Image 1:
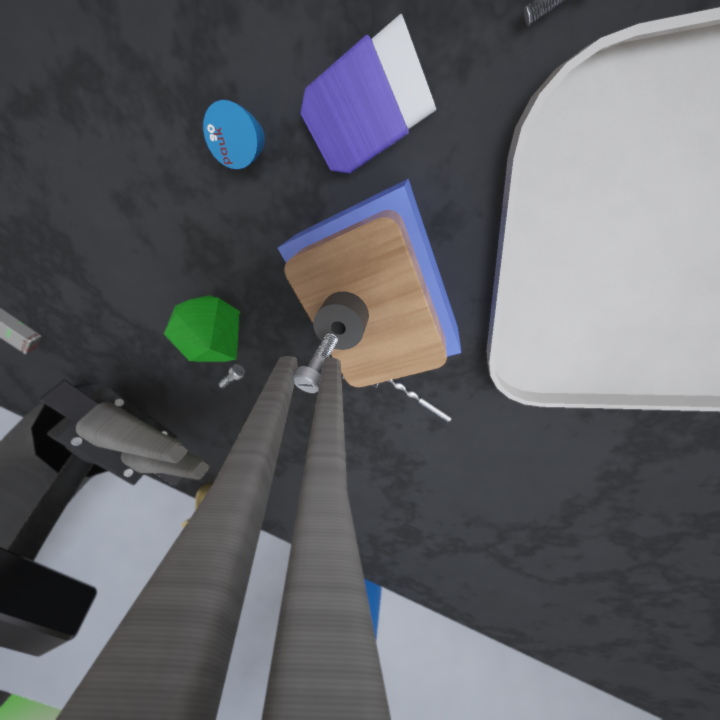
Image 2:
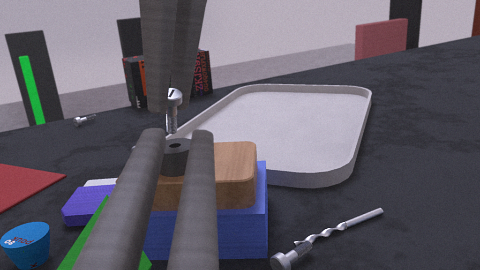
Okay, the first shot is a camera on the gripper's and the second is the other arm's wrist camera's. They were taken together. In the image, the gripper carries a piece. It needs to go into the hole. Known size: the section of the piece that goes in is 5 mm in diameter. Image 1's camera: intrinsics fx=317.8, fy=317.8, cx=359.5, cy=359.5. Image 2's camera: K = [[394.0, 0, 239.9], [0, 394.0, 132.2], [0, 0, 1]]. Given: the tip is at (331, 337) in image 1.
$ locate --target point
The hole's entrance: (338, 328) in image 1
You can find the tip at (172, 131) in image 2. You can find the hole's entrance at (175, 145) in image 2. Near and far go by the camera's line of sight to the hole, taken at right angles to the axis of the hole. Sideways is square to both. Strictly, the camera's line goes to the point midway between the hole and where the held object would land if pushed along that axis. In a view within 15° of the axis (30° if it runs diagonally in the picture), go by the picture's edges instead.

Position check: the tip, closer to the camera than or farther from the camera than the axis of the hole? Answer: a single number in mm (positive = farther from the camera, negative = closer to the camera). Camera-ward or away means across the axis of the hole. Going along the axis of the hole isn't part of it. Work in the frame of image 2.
-0.3
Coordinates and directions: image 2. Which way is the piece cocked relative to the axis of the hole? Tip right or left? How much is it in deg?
left, 6°
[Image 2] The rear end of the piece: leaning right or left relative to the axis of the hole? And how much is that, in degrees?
right, 6°
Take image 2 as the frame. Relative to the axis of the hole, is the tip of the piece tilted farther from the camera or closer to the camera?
farther
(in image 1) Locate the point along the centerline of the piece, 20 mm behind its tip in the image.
(307, 381)
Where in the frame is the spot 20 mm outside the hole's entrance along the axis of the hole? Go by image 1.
(324, 357)
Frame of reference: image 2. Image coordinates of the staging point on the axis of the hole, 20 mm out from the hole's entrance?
(169, 106)
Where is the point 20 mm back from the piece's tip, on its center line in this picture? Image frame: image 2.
(171, 96)
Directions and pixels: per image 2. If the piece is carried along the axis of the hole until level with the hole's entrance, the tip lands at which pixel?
(174, 145)
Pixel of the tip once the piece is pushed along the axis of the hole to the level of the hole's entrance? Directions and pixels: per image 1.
(336, 327)
